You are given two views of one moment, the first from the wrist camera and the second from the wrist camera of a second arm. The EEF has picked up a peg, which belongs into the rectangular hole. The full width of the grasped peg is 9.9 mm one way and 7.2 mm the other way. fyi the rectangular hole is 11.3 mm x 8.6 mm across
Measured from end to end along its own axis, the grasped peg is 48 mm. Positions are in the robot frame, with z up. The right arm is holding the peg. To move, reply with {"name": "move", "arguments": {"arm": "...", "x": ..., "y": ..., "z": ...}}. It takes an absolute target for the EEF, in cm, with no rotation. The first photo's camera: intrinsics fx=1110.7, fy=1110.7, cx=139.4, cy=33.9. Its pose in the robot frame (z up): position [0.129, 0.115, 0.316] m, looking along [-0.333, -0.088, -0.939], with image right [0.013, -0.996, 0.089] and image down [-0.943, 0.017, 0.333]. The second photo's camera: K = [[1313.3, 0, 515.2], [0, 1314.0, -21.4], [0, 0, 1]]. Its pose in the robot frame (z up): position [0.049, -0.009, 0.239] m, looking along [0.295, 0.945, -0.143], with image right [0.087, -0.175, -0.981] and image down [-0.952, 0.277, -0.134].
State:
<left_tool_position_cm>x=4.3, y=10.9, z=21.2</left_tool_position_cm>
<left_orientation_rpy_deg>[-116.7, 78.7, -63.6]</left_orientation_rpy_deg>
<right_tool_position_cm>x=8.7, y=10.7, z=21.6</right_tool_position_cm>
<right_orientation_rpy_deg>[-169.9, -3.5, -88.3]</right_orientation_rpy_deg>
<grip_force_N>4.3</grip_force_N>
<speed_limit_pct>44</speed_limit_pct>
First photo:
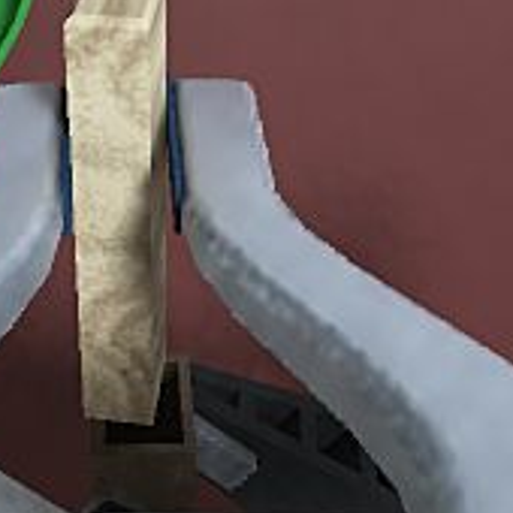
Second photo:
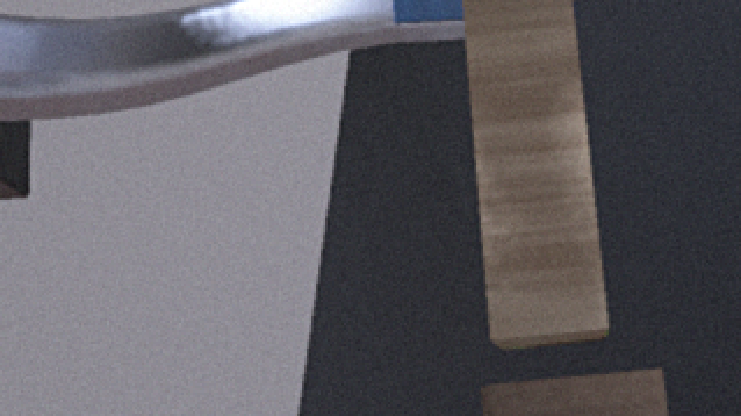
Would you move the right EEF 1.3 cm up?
{"name": "move", "arguments": {"arm": "right", "x": 8.7, "y": 10.7, "z": 22.9}}
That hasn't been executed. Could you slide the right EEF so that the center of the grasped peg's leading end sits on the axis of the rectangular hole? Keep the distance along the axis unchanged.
{"name": "move", "arguments": {"arm": "right", "x": 8.7, "y": 10.5, "z": 21.5}}
